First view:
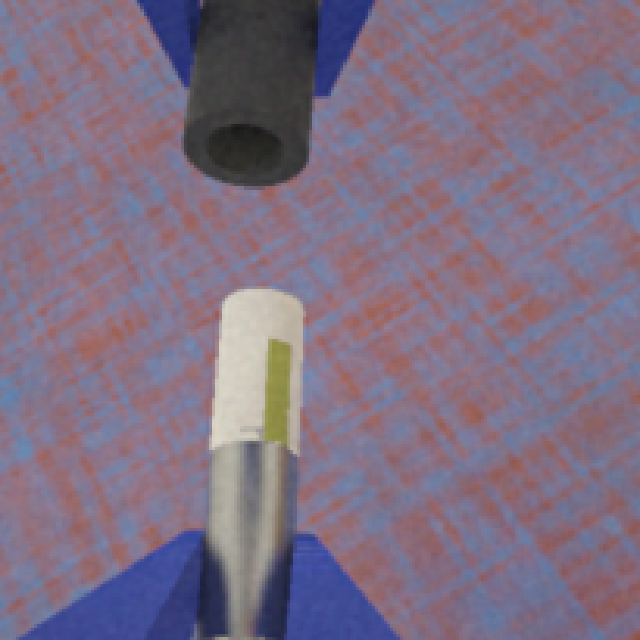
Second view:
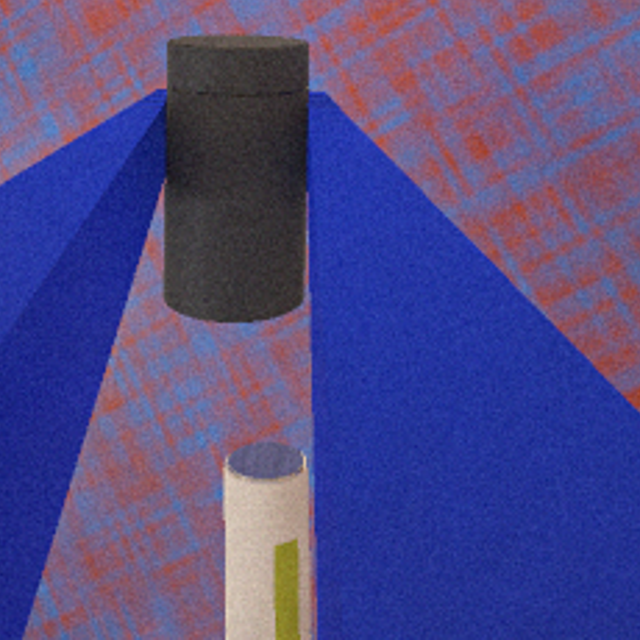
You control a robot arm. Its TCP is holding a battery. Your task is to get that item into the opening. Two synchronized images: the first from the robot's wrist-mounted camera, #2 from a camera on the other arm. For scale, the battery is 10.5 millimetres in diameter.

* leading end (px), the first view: (262, 308)
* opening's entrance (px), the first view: (245, 150)
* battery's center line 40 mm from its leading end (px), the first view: (245, 615)
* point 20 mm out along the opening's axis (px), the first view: (231, 280)
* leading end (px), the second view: (266, 459)
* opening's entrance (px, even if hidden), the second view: (234, 293)
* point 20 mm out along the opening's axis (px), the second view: (231, 457)
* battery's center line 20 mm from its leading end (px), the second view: (268, 627)
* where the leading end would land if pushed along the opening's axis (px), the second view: (269, 284)
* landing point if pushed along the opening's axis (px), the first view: (276, 167)
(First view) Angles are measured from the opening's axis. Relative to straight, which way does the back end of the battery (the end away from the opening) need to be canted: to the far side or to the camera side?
Far side
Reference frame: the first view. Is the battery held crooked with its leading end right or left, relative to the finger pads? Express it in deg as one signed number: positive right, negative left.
0
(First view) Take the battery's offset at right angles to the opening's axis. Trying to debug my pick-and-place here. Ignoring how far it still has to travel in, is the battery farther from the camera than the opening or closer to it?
Farther
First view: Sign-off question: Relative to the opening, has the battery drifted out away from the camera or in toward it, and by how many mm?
Out away from the camera, 3.0 mm
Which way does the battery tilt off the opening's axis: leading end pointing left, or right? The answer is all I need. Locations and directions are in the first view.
left
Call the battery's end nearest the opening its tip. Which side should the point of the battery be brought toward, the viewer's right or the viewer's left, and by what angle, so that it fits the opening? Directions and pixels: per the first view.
The viewer's right, 2°
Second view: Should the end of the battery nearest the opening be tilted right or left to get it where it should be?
right
